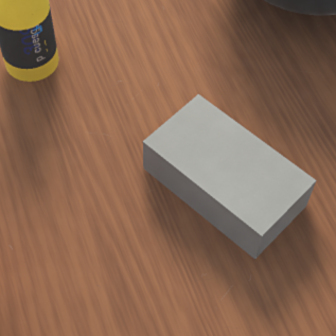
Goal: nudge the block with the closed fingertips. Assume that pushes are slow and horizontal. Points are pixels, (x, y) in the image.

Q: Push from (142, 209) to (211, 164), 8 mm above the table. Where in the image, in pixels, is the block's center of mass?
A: (225, 174)

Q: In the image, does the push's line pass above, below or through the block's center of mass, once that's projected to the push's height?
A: Above it

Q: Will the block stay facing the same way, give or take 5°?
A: No
